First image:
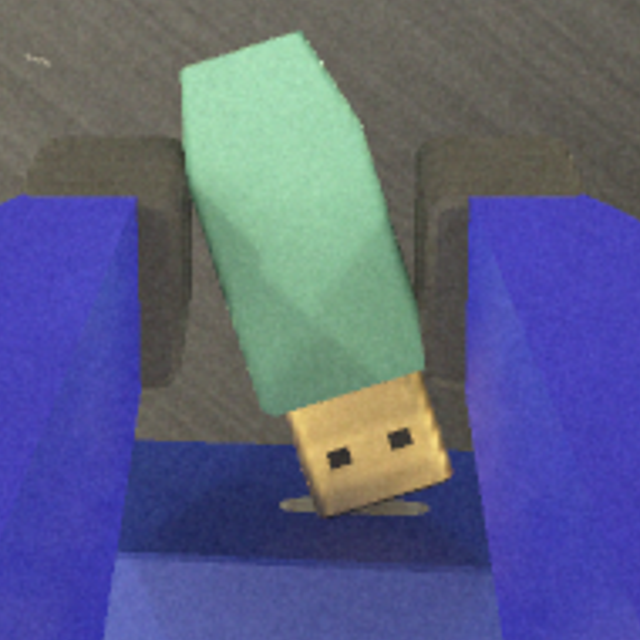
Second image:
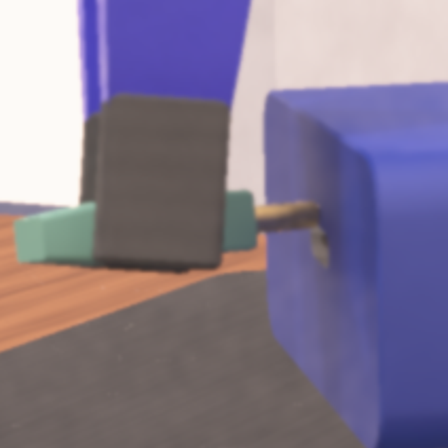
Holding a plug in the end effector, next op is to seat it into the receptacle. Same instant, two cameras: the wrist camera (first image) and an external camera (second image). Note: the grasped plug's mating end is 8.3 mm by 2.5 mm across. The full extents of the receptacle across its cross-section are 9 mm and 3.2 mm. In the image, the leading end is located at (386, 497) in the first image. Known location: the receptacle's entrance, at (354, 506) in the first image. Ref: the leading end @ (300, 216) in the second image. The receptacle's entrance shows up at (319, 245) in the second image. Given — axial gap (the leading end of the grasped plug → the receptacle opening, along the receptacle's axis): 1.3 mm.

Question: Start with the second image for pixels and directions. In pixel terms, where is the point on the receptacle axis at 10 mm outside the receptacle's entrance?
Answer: (213, 251)
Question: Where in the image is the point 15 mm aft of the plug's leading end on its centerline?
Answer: (154, 229)
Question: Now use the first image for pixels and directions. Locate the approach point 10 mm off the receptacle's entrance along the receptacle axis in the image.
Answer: (352, 341)
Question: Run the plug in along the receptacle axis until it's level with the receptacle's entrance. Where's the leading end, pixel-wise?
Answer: (386, 519)
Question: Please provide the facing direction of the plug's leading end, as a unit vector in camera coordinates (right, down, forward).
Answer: [0.31, 0.94, 0.13]
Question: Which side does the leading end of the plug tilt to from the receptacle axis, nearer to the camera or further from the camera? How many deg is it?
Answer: Nearer, 2 deg
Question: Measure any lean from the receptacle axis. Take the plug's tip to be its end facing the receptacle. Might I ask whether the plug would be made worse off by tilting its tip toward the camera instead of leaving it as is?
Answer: Yes
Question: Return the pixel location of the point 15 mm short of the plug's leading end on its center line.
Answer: (307, 253)
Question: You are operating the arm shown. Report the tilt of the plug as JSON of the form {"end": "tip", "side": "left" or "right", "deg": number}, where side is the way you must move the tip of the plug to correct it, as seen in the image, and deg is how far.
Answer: {"end": "tip", "side": "left", "deg": 17}
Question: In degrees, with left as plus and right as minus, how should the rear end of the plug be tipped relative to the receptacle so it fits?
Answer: -17°
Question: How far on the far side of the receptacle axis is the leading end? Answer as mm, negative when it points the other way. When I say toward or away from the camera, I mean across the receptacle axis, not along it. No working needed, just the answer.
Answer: -2.8
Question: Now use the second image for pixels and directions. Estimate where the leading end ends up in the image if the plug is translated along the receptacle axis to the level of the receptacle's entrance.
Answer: (314, 215)
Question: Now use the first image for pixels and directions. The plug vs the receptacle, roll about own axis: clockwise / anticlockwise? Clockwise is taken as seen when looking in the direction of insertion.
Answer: Anticlockwise
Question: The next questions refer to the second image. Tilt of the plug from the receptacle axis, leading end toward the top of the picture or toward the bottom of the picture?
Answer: Up
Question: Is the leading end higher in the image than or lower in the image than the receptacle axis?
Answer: Higher
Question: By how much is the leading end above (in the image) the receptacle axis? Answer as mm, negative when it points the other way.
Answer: 2.8
